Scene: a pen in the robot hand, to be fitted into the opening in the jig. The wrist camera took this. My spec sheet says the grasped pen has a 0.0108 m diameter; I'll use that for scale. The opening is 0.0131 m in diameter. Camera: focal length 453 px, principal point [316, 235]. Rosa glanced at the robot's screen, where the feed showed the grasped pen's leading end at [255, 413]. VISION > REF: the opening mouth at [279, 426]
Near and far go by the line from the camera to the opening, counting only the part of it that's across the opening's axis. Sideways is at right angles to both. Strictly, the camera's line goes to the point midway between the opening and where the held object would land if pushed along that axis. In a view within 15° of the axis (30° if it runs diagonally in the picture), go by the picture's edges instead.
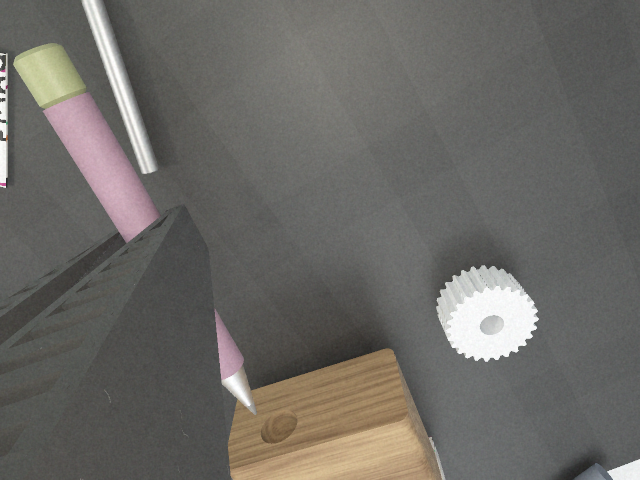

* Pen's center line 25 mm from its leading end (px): [220, 355]
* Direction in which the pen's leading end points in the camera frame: [0.36, 0.84, 0.39]
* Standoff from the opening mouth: 9.1 mm
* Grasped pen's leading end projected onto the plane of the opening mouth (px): [267, 432]
